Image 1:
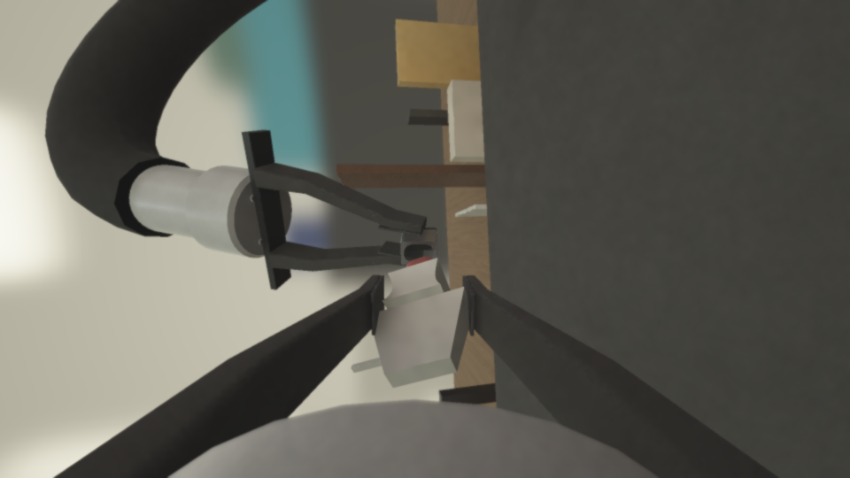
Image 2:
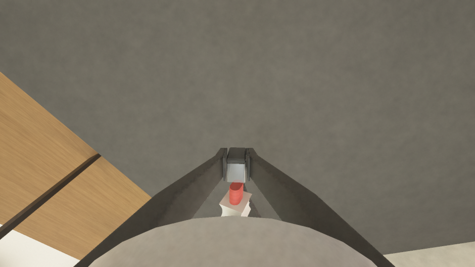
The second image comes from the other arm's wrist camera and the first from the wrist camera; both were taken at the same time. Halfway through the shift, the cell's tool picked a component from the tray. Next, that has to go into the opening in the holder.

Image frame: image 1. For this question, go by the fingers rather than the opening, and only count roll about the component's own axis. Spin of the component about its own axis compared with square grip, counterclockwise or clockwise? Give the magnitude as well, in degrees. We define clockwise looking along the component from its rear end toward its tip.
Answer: 20 degrees counterclockwise

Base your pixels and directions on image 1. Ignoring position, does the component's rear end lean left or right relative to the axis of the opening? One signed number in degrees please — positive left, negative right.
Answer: -1

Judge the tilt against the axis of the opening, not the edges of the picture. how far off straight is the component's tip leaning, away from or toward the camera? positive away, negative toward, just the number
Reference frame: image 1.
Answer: -2°

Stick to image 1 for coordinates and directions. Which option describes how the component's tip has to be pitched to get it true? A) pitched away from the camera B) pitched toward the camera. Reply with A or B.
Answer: A

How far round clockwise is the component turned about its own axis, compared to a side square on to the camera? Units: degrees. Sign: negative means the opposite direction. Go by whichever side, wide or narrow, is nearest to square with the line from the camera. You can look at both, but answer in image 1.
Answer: -20

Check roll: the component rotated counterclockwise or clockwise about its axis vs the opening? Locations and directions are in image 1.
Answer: Counterclockwise

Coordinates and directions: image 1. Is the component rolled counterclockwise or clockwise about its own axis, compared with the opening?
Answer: Counterclockwise

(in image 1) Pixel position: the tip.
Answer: [421, 265]

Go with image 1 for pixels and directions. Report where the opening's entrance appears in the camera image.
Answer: [419, 253]

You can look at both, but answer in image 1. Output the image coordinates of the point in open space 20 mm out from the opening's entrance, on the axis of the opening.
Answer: [418, 270]

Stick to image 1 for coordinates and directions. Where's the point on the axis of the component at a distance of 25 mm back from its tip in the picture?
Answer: [420, 292]

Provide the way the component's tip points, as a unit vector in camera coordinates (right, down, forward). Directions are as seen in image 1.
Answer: [-0.01, -0.46, 0.89]

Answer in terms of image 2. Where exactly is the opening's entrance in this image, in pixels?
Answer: [237, 174]

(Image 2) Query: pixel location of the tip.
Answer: [236, 184]

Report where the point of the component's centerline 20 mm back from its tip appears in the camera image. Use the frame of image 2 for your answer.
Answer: [236, 199]

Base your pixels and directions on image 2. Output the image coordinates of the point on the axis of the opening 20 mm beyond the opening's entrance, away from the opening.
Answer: [237, 190]

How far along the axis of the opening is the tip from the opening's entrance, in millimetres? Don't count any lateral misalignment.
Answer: 13 mm

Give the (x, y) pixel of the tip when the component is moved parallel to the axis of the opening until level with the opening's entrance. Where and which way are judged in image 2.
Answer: [236, 173]

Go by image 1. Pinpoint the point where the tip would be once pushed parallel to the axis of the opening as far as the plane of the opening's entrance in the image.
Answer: [421, 255]
